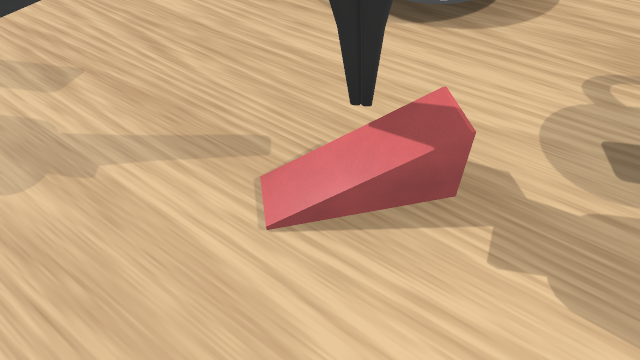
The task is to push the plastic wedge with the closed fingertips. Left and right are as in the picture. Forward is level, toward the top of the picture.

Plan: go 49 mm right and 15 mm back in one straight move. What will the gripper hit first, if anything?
The plastic wedge
